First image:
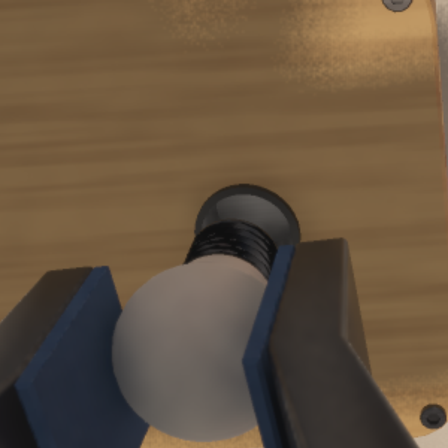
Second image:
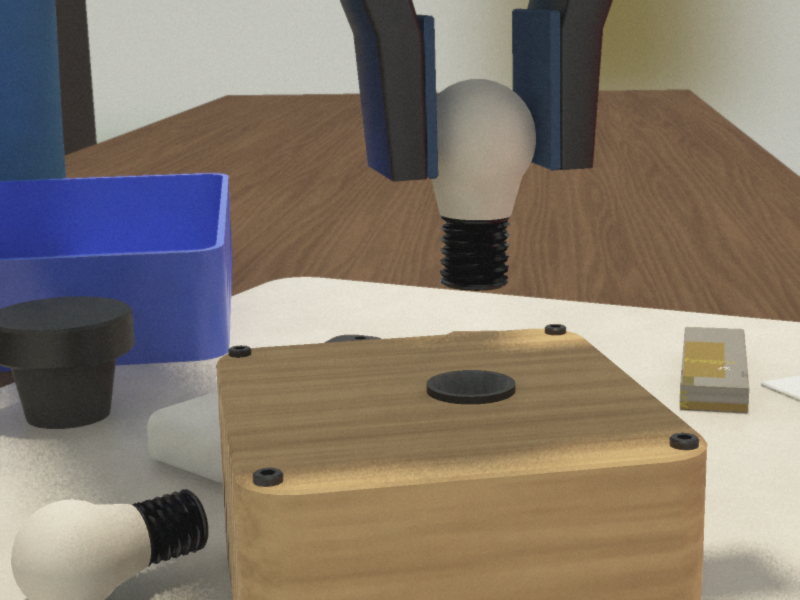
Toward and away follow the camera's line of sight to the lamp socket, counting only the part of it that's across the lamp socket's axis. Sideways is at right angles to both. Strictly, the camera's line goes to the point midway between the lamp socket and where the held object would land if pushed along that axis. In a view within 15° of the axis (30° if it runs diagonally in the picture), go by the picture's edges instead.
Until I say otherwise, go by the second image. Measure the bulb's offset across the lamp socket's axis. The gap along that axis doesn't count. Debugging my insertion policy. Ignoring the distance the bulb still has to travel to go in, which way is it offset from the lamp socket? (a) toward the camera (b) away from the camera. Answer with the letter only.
b
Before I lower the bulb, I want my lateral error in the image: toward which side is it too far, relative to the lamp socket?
The right.
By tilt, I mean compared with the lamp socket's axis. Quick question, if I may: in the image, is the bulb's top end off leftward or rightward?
It is off 2° rightward.
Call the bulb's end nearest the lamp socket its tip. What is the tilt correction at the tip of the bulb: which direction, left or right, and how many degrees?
Right, 2°
